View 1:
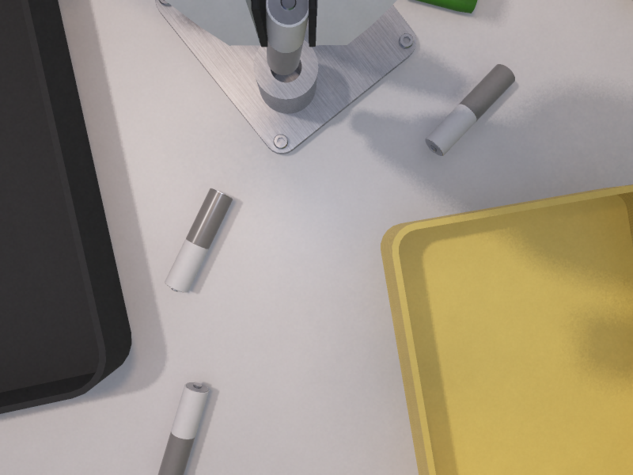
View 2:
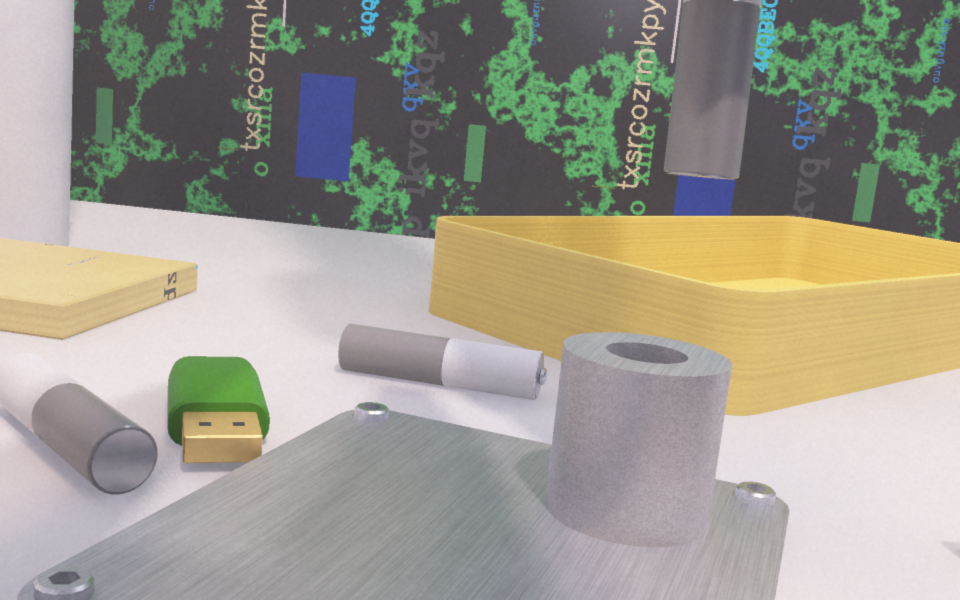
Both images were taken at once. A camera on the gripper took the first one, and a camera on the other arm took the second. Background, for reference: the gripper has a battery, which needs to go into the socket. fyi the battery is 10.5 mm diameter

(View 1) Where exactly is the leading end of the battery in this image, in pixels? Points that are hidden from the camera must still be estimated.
(283, 58)
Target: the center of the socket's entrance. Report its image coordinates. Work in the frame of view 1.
(285, 66)
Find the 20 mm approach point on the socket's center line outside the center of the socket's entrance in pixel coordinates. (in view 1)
(284, 47)
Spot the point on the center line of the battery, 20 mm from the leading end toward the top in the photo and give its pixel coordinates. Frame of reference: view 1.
(285, 38)
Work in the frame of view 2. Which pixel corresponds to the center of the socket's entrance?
(646, 352)
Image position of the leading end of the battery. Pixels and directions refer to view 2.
(700, 176)
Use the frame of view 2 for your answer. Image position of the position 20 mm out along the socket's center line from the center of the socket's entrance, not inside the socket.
(664, 214)
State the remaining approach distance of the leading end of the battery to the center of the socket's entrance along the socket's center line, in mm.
26 mm
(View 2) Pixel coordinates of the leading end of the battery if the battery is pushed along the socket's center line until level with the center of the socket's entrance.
(676, 351)
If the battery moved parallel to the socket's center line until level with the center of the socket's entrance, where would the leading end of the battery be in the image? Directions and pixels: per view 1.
(285, 81)
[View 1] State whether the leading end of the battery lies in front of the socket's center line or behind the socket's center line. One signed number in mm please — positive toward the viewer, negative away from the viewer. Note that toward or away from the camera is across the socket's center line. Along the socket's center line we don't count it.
+6
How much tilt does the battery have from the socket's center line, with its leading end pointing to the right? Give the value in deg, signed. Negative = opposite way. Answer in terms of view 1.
-3
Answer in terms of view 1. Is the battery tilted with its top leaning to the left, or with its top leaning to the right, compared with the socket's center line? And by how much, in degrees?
3° right
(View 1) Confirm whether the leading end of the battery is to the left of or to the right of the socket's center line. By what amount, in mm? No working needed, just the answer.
1 mm left
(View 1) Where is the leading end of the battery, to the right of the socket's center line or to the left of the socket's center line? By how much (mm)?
1 mm left
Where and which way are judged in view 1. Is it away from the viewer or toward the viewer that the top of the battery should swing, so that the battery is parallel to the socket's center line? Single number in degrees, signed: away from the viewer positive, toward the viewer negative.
+3
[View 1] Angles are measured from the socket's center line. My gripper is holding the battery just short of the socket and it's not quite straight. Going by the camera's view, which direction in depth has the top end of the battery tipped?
Toward the camera
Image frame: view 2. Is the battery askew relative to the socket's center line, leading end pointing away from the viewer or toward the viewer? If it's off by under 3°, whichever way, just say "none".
Toward
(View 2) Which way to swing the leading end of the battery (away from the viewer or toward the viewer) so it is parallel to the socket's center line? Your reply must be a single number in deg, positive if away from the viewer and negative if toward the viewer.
+4
